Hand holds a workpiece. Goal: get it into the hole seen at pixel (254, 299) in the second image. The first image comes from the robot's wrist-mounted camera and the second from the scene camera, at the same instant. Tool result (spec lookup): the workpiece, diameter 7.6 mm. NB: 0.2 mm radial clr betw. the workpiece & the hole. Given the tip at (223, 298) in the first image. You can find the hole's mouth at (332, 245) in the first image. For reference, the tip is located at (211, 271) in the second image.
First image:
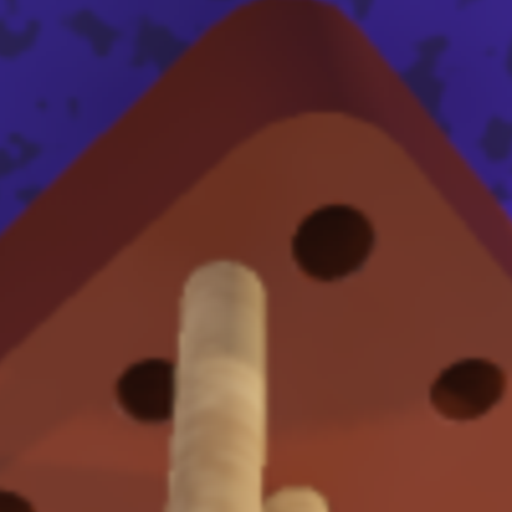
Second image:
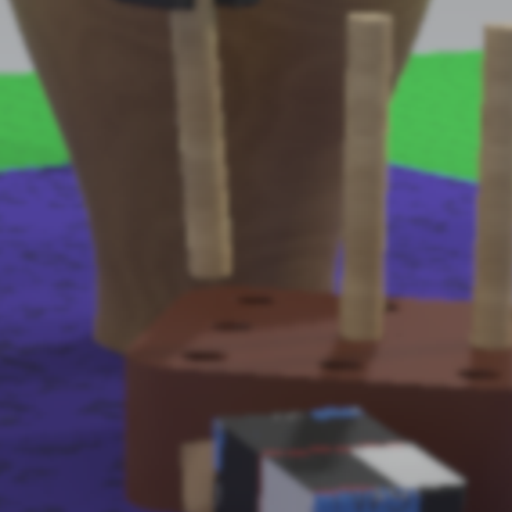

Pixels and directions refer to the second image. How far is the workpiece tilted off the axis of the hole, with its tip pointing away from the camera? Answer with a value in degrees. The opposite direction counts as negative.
4

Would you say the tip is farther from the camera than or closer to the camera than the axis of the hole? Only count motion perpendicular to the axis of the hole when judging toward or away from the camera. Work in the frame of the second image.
Closer

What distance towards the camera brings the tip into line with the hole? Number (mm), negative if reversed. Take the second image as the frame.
-7.6

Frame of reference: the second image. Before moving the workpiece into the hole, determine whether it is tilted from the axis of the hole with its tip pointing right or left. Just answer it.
Right
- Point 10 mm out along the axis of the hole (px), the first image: (346, 302)
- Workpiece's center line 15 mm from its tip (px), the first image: (219, 395)
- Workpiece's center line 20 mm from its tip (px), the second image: (203, 167)
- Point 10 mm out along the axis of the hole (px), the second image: (255, 247)
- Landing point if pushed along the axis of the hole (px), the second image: (210, 307)
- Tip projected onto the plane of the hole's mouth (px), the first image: (217, 260)
